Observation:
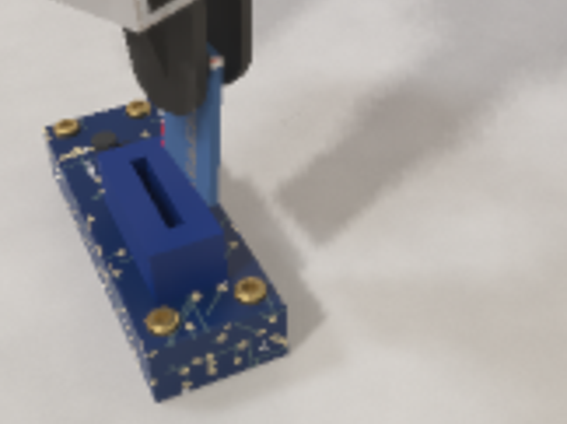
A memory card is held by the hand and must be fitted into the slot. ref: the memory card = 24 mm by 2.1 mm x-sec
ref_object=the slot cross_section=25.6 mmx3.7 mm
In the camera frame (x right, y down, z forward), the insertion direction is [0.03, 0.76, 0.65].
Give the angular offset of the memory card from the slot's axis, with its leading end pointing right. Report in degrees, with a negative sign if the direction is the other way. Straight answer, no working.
-6
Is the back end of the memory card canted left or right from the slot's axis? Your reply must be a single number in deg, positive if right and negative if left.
6
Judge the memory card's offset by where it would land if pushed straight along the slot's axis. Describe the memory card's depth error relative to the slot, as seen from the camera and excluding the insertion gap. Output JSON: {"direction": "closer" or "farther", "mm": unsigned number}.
{"direction": "closer", "mm": 4.7}
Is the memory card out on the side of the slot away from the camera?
No
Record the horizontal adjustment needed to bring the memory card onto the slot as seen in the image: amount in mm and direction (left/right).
7.4 mm left
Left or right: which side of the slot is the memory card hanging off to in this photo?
right
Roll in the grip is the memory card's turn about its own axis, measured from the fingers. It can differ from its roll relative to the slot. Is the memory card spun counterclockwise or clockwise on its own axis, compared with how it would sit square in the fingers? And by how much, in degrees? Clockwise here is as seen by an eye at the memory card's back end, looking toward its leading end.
26° clockwise
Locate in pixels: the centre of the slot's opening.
(156, 191)
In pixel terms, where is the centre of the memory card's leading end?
(189, 174)
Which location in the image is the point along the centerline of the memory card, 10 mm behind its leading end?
(190, 132)
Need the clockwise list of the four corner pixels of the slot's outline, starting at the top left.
(129, 161), (145, 156), (184, 223), (167, 229)
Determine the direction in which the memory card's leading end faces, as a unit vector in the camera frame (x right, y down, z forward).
[-0.06, 0.80, 0.59]
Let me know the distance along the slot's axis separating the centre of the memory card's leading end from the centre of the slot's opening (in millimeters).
6.8
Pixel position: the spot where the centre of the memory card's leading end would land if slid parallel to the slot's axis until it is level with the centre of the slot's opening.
(193, 200)
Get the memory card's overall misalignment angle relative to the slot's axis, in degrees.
7
